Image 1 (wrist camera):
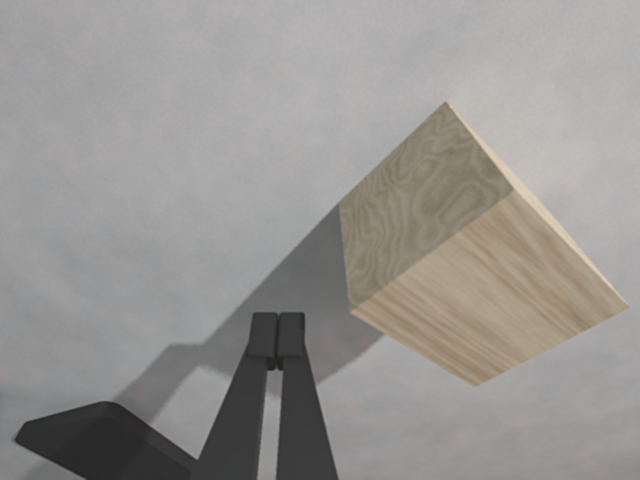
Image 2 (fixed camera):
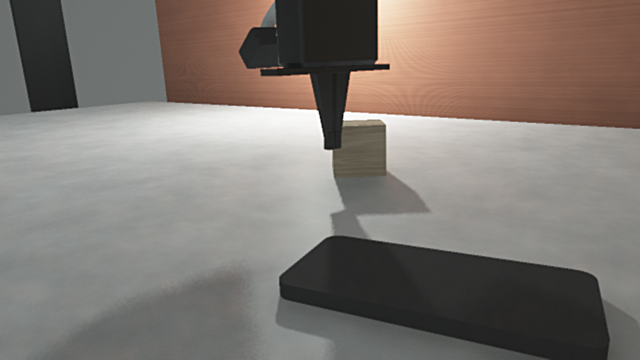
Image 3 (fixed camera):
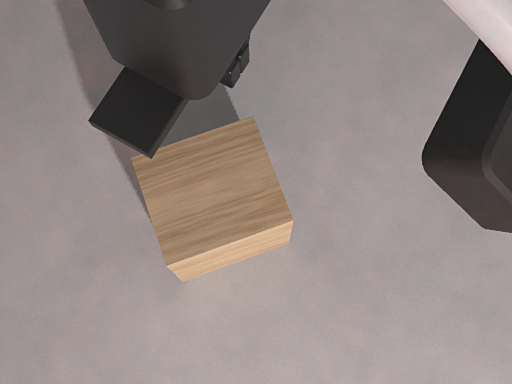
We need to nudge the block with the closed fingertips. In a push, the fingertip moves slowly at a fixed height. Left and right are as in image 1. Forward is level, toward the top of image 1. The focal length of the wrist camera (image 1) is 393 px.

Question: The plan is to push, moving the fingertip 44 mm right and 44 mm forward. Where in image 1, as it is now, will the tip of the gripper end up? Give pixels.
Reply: [443, 200]

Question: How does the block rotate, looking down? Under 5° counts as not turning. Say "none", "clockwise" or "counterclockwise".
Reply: clockwise
